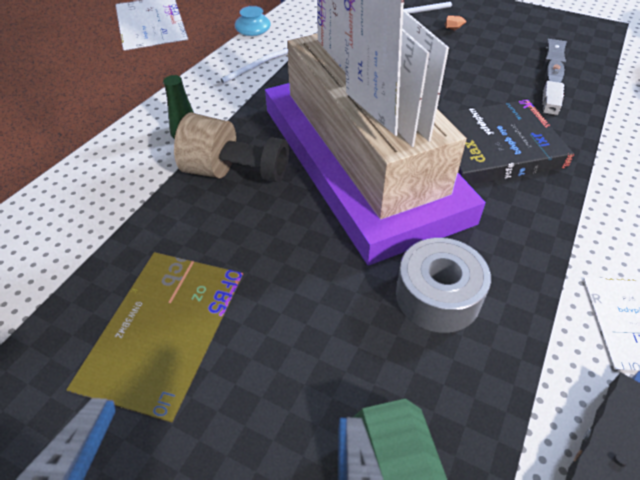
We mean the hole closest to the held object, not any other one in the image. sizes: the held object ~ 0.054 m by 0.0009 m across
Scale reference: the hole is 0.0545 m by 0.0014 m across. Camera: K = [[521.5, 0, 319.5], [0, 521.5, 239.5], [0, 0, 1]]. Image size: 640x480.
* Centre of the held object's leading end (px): (369, 113)
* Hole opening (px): (370, 121)
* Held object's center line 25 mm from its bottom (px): (370, 66)
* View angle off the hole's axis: 53 degrees
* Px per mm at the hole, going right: 1.9
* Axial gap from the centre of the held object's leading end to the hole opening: 5.5 mm
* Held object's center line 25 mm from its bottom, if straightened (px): (373, 70)
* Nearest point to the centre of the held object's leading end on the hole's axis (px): (371, 113)
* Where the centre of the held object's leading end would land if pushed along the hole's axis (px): (369, 121)
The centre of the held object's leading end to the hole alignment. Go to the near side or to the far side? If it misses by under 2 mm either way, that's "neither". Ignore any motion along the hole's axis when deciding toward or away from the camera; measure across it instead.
neither
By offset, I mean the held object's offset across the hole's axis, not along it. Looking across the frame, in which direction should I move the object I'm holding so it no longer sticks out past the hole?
To the right.
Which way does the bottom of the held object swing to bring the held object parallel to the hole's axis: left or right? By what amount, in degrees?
4 degrees left
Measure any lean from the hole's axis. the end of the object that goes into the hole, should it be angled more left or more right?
left
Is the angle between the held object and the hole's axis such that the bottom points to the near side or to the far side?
Near side
